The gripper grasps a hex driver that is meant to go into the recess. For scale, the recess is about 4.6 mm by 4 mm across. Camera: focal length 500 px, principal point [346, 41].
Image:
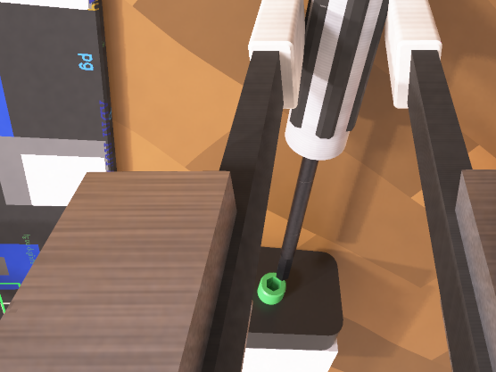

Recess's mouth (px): [273, 283]
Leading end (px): [282, 275]
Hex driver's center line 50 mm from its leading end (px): [313, 146]
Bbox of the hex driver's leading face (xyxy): [276, 269, 288, 281]
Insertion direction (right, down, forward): [-0.28, 0.83, 0.49]
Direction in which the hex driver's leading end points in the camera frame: [-0.21, 0.84, 0.50]
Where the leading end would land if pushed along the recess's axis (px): [278, 284]
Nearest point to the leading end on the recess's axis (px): [276, 274]
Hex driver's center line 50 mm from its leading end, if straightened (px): [328, 147]
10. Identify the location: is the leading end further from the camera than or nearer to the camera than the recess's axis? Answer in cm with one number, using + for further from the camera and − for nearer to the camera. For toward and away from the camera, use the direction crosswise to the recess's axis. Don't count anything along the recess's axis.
0.04
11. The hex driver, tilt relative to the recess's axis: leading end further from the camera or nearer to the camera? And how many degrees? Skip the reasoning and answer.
Further, 1°
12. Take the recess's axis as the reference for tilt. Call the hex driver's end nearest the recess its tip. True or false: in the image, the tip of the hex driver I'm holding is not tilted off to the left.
True
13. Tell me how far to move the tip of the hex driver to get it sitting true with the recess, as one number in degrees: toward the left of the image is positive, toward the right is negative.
4°
